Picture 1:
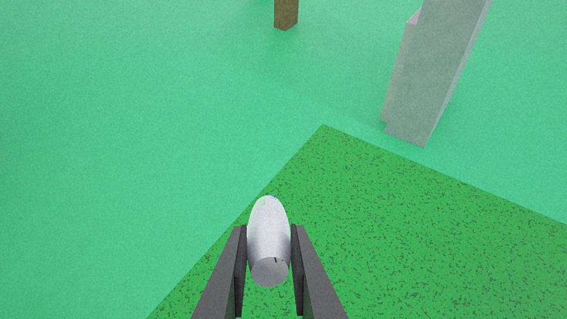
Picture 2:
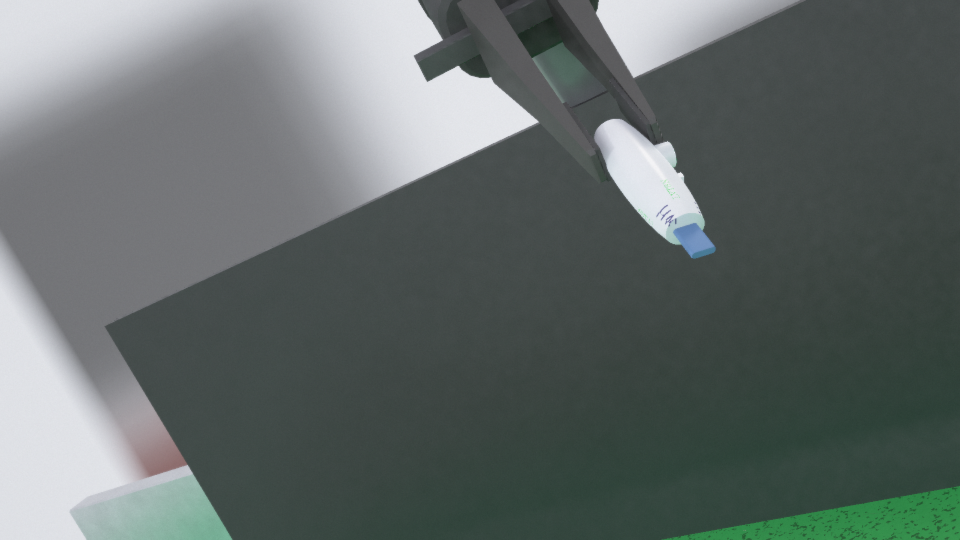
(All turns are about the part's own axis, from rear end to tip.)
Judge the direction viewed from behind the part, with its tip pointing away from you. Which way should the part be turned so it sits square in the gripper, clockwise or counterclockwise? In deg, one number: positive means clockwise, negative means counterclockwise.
14

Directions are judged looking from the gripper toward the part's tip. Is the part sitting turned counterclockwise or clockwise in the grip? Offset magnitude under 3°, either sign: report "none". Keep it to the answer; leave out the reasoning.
counterclockwise
